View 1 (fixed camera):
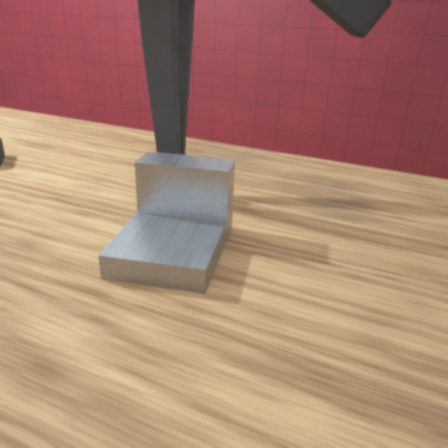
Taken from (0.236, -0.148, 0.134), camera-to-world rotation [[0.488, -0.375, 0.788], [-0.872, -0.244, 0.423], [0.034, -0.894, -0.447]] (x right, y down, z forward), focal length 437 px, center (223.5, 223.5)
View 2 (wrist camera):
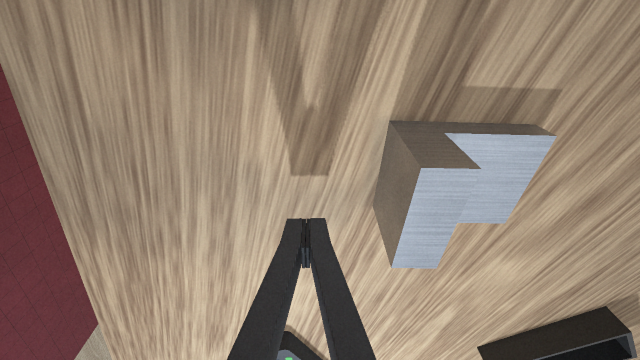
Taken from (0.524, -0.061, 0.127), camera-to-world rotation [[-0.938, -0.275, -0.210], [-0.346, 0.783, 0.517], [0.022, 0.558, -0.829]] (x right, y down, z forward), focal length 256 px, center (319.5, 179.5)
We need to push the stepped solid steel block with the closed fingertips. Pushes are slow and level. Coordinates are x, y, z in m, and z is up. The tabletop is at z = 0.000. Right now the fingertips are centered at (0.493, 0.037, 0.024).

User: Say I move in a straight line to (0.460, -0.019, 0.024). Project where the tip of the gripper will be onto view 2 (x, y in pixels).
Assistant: (411, 164)

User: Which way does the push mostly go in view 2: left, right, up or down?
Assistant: right

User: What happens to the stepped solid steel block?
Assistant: It slides, and turns clockwise by about 20° (seen from above).
